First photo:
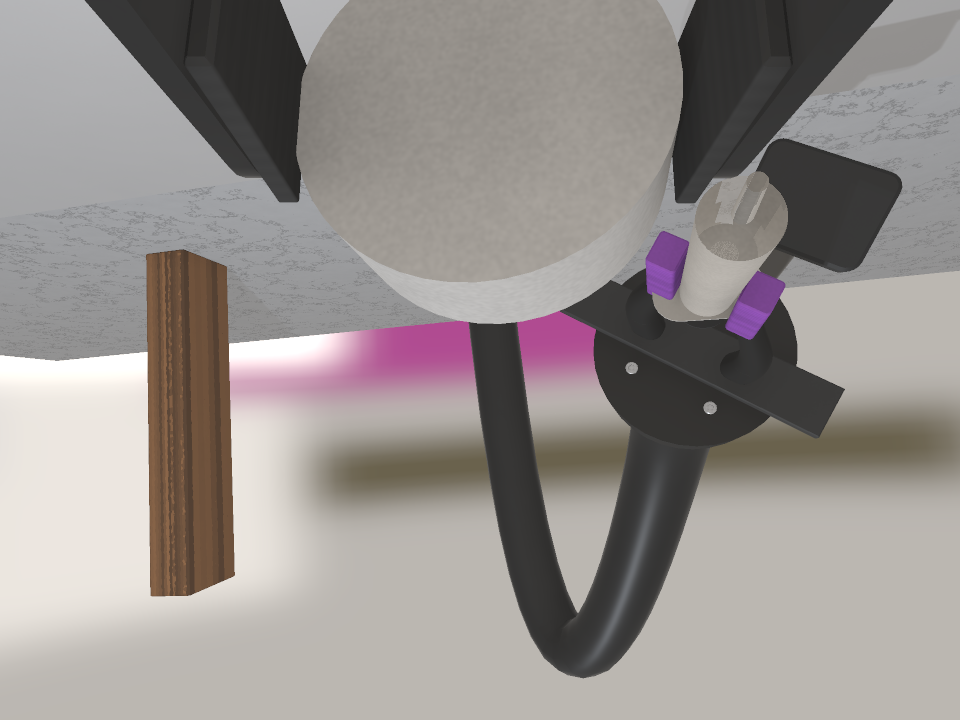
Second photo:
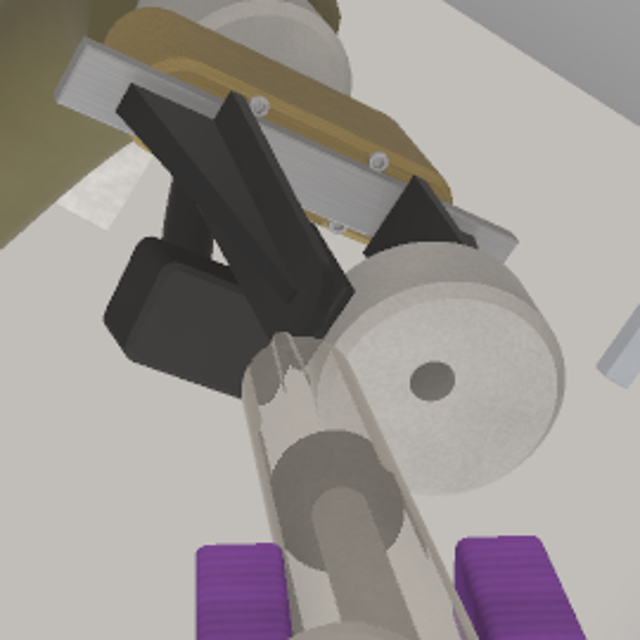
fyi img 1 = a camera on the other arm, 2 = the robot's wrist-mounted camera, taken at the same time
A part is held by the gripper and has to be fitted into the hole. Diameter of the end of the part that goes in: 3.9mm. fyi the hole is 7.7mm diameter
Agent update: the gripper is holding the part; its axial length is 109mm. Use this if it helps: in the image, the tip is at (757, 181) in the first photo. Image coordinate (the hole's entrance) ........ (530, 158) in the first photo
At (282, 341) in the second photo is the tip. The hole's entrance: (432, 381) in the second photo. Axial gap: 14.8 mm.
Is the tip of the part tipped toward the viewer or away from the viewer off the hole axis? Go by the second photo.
away
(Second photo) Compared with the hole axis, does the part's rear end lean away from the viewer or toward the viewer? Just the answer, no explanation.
toward
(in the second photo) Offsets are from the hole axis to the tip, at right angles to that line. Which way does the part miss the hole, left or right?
left
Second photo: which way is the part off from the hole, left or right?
left
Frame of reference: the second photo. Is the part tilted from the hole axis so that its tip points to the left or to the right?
left
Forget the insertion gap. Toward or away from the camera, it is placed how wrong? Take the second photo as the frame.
Too much toward the camera
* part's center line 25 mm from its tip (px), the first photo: (736, 227)
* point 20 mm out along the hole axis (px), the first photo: (544, 222)
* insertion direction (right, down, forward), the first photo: [-0.18, -0.22, -0.96]
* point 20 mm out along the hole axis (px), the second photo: (462, 451)
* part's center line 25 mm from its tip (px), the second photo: (304, 408)
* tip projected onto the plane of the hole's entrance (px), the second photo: (271, 295)
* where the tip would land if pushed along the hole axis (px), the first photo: (785, 124)
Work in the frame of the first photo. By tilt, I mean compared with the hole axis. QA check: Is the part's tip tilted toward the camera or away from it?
The tip is tilted 9° toward the camera.
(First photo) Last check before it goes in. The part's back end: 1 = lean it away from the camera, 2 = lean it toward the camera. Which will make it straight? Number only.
2
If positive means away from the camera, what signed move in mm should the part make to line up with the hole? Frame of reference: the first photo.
-7.2 mm
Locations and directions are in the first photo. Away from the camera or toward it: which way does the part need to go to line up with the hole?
toward
